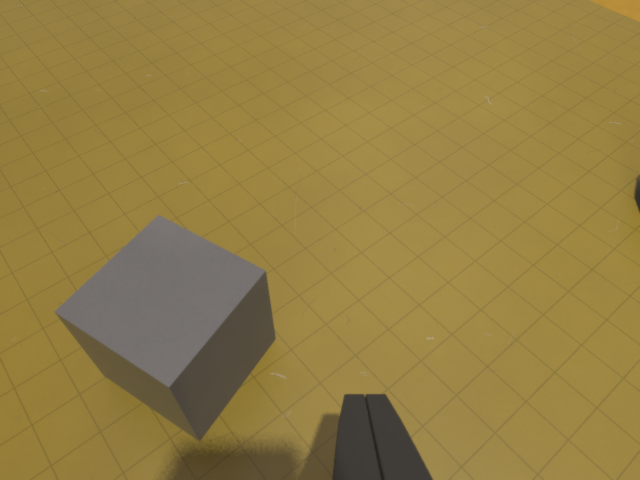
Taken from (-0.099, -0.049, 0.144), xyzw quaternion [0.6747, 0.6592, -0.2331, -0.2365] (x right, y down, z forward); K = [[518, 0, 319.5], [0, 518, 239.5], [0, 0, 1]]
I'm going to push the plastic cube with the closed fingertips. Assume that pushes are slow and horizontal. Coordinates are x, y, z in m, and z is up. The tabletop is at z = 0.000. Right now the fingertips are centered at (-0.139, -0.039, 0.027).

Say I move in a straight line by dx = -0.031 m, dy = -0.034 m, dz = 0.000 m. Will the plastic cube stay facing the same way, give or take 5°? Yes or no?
No

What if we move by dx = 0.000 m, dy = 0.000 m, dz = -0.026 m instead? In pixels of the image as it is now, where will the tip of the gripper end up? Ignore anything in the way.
(357, 461)

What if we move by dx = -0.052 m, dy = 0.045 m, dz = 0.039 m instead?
(553, 133)
